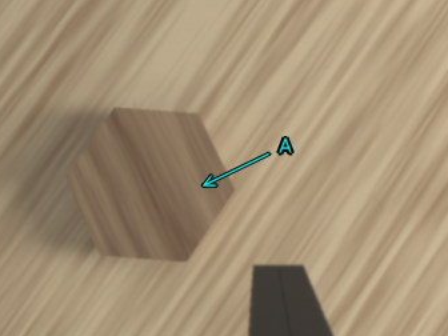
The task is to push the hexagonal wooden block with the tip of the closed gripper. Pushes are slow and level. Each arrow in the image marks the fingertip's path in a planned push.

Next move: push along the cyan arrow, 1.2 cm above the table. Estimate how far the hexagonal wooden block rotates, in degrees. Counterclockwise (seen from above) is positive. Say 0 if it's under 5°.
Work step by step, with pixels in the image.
The push goes from (269, 153) to (203, 185).
In the image, it goes mostly left.
The center of mass is at (152, 183).
The push's line passes below the center of mass.
Pushing left, below the center of mass, turns it clockwise.
Answer: -13
